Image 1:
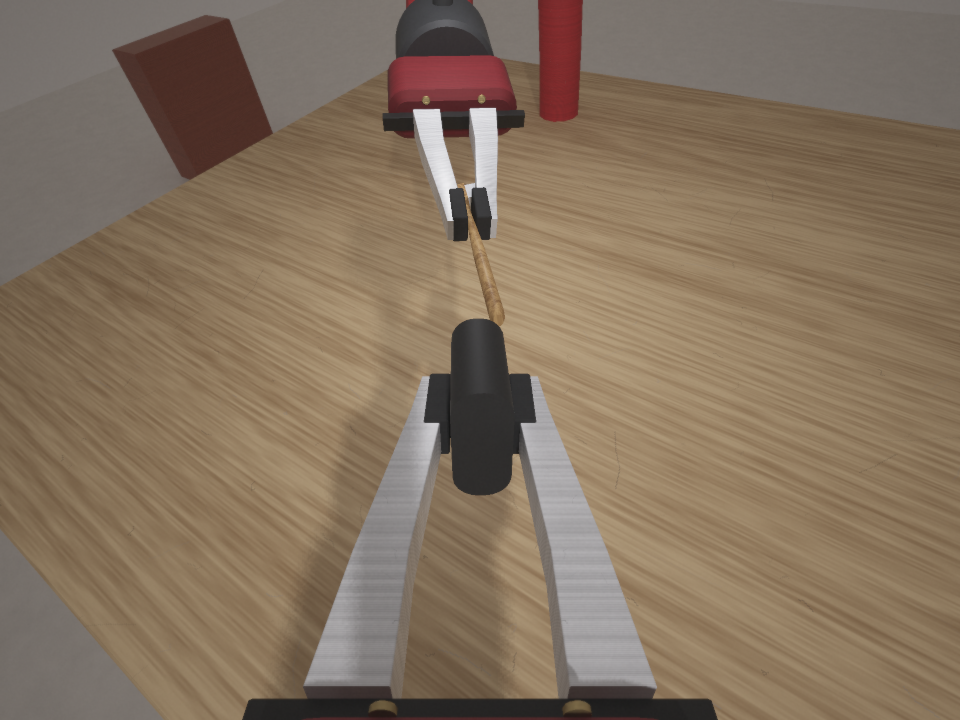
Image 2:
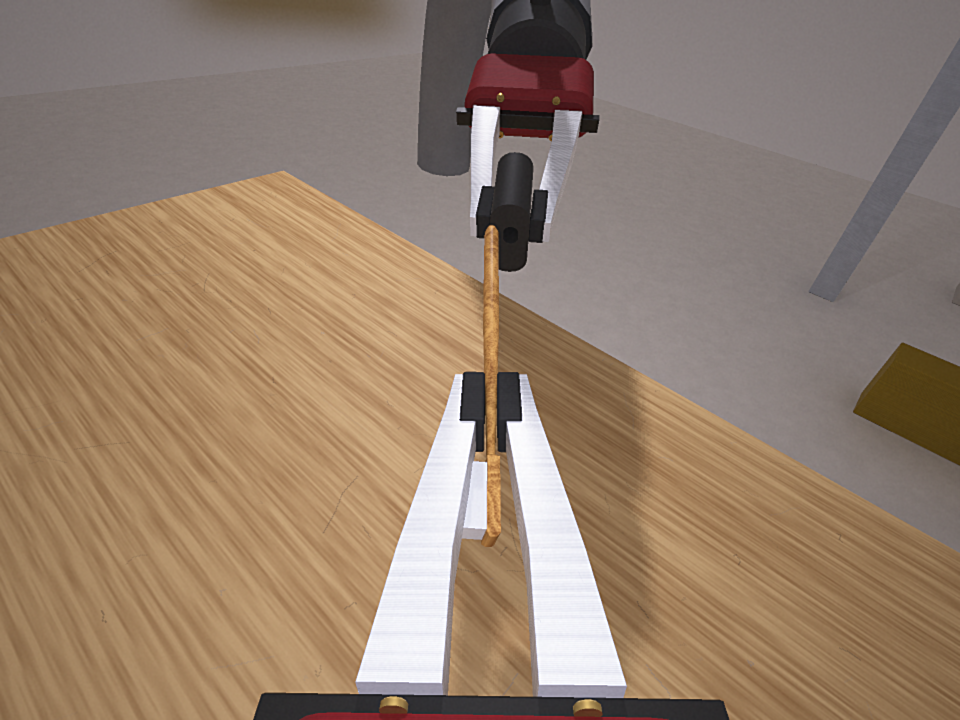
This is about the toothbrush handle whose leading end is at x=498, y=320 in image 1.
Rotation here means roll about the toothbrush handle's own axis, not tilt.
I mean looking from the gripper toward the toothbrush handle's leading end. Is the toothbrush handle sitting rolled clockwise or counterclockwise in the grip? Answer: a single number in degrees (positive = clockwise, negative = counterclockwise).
+10
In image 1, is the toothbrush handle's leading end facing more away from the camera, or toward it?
Toward
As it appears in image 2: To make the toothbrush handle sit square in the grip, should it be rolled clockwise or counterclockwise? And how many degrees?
10° counterclockwise
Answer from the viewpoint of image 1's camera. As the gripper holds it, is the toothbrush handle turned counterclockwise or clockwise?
Counterclockwise
